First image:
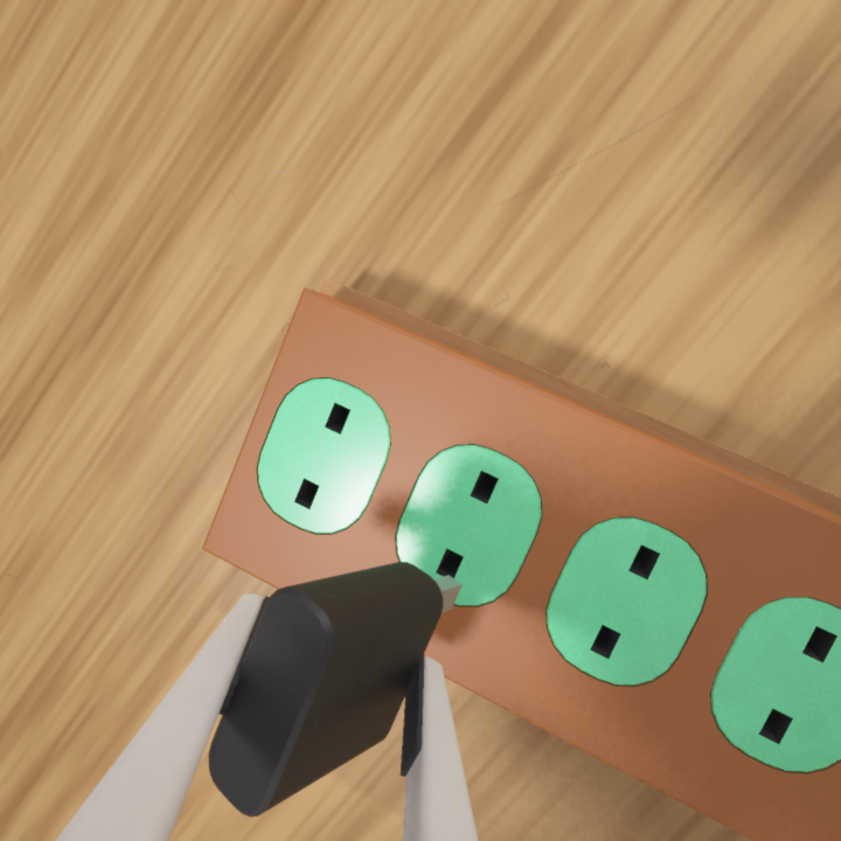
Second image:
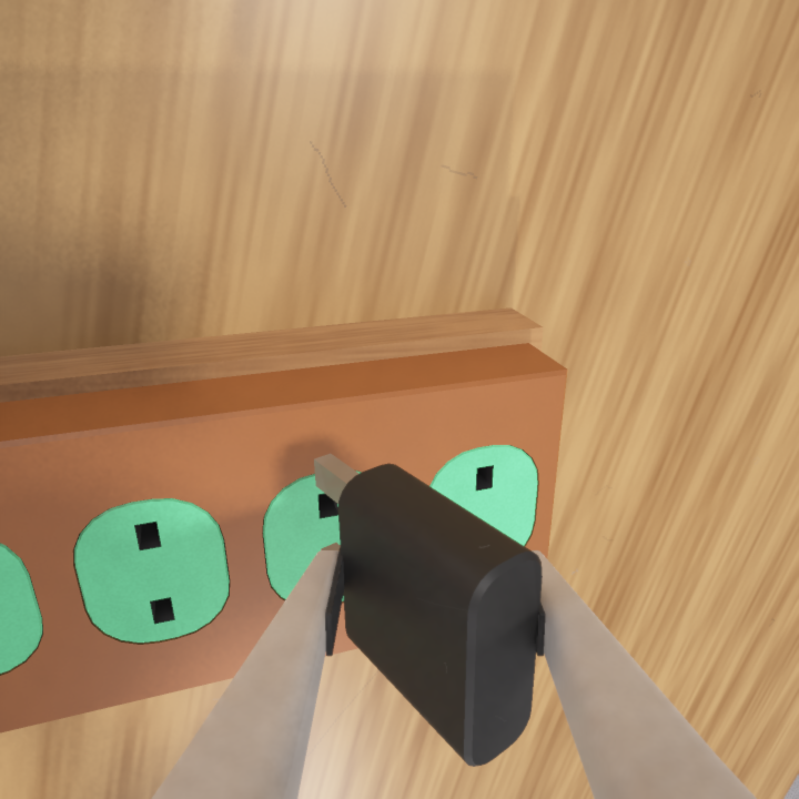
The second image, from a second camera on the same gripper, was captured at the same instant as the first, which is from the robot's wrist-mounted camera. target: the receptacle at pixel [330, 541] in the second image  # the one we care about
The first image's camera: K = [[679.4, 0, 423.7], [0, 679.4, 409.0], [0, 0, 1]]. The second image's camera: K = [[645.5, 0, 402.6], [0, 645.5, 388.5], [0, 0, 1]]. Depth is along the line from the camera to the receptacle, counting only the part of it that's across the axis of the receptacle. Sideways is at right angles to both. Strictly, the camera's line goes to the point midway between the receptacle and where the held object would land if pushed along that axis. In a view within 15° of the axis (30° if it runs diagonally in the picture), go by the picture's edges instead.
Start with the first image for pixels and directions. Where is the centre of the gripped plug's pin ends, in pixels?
(432, 633)
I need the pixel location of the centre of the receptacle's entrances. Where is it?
(466, 526)
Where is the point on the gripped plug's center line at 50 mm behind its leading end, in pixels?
(280, 696)
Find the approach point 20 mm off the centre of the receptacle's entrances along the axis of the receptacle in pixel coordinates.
(453, 545)
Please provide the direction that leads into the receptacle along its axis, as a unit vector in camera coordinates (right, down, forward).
[0.21, -0.05, 0.98]
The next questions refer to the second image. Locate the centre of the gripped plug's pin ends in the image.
(325, 513)
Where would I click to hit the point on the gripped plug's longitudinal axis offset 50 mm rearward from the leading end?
(489, 652)
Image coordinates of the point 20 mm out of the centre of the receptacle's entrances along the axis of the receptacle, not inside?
(347, 593)
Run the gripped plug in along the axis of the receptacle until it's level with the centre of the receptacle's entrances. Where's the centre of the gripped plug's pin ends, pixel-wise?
(310, 471)
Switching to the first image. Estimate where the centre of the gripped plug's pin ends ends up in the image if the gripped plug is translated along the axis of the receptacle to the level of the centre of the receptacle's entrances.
(447, 606)
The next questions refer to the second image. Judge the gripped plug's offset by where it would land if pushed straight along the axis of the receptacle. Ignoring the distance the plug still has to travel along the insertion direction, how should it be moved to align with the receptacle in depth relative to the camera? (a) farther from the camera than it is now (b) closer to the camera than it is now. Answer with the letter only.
a
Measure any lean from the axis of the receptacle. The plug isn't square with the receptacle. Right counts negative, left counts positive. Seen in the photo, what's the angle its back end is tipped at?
-20°
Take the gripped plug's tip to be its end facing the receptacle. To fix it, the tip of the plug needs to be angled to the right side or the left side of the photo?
It needs to be angled to the right side.
